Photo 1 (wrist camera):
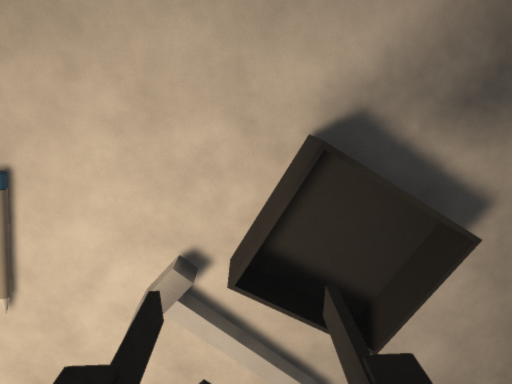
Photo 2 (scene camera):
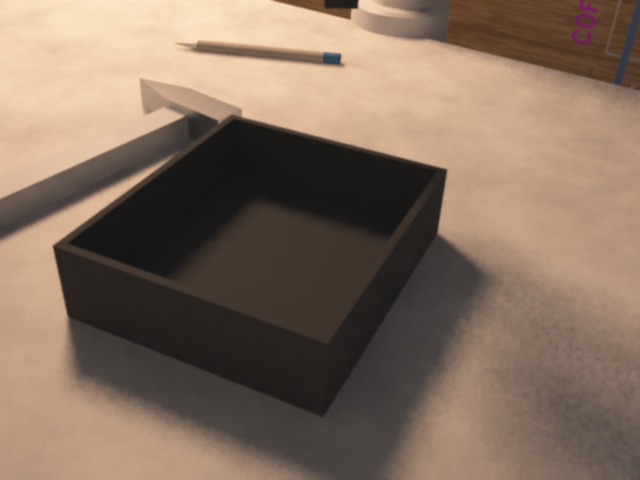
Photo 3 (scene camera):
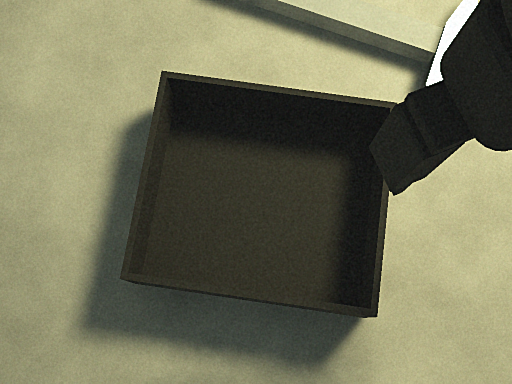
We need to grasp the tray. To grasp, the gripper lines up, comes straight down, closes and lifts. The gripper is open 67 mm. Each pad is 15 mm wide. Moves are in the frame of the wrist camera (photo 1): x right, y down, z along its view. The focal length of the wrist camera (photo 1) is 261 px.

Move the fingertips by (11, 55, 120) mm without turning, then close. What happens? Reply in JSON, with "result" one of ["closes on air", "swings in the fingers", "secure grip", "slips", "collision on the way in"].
{"result": "collision on the way in"}

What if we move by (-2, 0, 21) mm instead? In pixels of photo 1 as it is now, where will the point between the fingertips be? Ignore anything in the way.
(242, 285)

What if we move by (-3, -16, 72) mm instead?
(245, 235)

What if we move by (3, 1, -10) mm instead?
(251, 315)

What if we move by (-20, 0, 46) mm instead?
(214, 269)
